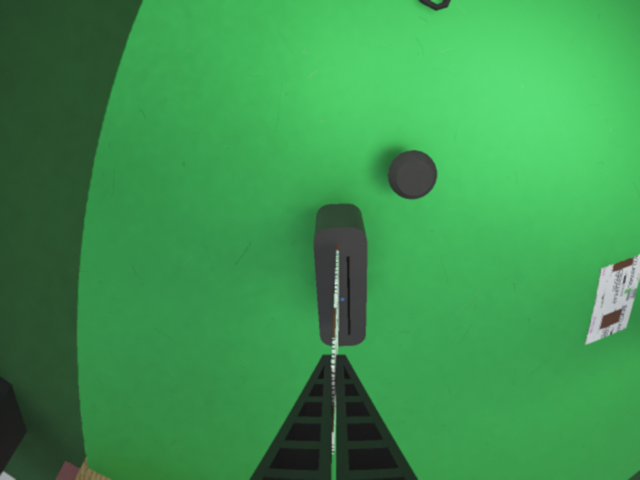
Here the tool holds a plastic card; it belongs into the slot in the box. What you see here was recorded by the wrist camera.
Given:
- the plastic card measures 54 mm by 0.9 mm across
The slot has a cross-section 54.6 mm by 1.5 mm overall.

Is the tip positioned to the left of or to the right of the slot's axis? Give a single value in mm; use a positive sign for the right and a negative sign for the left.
-6

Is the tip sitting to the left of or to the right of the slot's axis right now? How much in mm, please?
left, 6 mm

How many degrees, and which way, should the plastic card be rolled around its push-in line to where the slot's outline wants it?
2° counterclockwise.

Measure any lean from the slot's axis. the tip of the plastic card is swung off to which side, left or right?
right

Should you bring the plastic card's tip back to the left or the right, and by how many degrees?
The left, 2°

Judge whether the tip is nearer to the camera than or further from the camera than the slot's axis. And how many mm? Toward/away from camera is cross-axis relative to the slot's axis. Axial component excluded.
nearer, 10 mm

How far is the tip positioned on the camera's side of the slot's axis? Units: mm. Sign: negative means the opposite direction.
+10

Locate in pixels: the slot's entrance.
(348, 298)

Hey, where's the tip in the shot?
(337, 287)

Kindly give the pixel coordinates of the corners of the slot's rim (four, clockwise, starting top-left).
(346, 257), (349, 257), (350, 334), (347, 334)

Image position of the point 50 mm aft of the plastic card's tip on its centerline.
(335, 350)

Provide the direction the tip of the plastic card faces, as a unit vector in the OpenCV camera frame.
[0.05, -0.42, 0.91]

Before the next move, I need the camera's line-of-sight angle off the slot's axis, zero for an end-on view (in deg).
35°

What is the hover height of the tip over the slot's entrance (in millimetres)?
2 mm

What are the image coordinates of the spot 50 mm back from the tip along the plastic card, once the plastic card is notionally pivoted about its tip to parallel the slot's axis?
(339, 350)

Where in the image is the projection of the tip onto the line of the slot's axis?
(348, 301)

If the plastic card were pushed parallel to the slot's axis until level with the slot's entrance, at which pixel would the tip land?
(337, 285)
